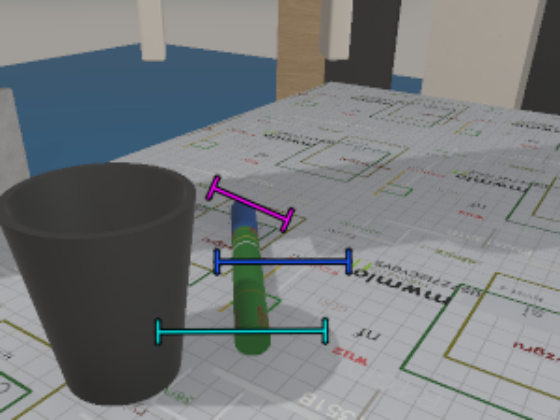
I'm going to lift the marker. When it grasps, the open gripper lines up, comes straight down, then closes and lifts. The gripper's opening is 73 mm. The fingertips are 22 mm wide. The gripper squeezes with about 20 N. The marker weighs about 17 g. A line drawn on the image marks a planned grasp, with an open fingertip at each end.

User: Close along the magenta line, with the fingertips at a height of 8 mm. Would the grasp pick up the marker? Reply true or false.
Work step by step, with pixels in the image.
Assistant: Open fingertips: (213, 187) and (287, 220)
Way in: clear.
The fingers overlap it by 8 mm from their tips.
They only catch its edge, so the first finger pushes it aside.
Answer: false
